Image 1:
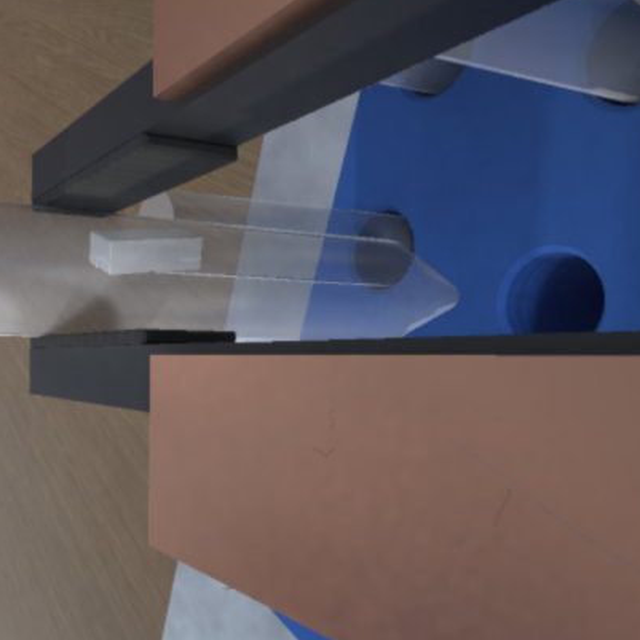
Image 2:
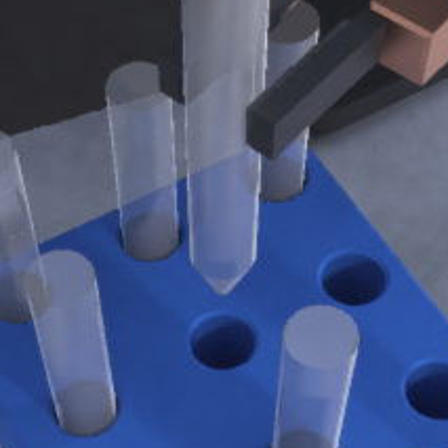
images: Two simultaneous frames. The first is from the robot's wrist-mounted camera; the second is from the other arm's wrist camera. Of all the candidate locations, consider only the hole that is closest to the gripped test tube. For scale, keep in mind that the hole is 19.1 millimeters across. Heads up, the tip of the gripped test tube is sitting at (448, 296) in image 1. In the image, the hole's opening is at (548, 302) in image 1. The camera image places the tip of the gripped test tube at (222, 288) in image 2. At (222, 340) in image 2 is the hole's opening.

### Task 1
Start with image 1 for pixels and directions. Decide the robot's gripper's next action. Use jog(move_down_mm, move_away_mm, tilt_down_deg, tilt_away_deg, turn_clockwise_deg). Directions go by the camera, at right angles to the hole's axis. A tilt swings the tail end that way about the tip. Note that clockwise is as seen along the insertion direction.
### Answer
jog(0.1, 0.0, 0, 0, 0)
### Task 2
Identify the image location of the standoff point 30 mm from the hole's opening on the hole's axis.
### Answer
(428, 296)
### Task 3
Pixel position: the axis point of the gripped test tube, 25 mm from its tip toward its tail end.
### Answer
(333, 289)
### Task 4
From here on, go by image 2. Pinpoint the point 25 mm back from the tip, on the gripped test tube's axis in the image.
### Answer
(223, 229)
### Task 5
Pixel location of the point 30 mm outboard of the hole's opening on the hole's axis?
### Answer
(222, 278)
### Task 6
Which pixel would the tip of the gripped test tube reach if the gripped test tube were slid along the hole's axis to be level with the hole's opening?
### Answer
(222, 339)
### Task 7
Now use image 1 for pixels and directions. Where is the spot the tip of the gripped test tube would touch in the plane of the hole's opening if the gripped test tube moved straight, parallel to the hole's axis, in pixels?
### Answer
(548, 302)
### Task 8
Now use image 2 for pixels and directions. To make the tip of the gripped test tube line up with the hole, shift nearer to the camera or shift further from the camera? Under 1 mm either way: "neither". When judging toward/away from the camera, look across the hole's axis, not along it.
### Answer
neither
